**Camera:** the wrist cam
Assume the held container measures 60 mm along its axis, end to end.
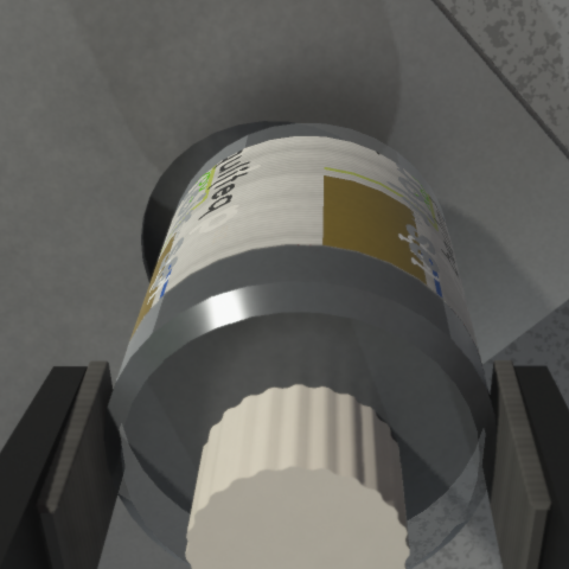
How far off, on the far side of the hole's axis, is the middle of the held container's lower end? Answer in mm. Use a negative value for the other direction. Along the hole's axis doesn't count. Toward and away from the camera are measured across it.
-5.8

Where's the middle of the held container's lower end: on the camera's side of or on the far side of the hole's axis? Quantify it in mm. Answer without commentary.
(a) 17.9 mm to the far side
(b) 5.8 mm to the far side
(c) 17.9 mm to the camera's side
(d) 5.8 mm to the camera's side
d

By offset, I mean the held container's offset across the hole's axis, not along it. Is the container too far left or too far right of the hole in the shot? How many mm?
Right, 4.8 mm
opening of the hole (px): [277, 252]
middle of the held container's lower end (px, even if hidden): [310, 252]
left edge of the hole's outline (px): [141, 241]
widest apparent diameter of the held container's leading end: 247 px
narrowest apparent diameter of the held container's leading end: 222 px
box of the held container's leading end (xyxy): [186, 133, 433, 356]
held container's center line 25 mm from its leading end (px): [307, 344]
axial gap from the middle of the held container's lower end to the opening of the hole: 10.9 mm
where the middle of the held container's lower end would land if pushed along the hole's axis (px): [312, 221]
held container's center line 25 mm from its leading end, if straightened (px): [307, 344]
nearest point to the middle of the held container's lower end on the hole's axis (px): [274, 285]
